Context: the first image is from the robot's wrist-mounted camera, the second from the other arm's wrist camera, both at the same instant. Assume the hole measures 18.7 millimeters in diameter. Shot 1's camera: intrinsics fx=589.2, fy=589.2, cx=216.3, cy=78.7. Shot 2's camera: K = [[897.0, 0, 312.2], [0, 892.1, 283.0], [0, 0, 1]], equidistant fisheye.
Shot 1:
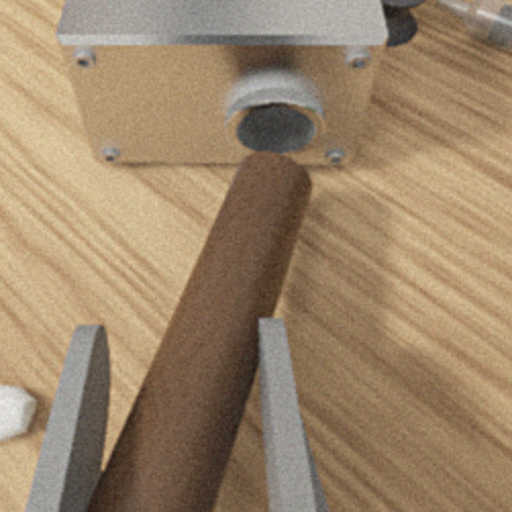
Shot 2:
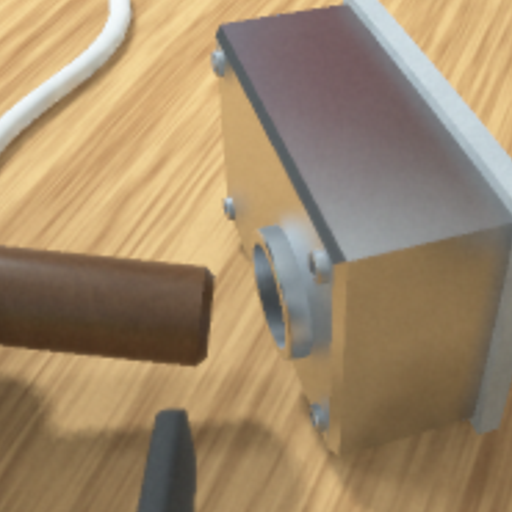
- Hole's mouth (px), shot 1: x=275, y=131
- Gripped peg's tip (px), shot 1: x=276, y=173
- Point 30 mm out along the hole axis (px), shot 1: x=281, y=252
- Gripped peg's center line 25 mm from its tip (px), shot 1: x=242, y=266
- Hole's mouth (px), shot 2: x=268, y=296
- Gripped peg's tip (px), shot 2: x=211, y=317
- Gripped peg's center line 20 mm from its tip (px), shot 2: x=94, y=305
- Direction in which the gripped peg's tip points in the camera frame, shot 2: [0.99, 0.10, 0.10]
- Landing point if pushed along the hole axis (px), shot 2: x=269, y=303
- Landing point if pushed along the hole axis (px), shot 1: x=274, y=136

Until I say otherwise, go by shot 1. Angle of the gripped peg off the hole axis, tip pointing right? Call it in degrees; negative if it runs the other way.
+18

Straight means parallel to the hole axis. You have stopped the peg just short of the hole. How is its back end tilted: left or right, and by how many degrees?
Left, 18°

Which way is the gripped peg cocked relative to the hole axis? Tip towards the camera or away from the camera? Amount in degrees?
10 degrees away

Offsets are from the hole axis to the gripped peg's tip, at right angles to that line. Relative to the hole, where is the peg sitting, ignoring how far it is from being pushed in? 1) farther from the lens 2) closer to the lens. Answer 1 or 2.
1

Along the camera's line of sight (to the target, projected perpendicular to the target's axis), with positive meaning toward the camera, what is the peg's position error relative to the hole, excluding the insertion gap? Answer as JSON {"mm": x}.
{"mm": -1.8}
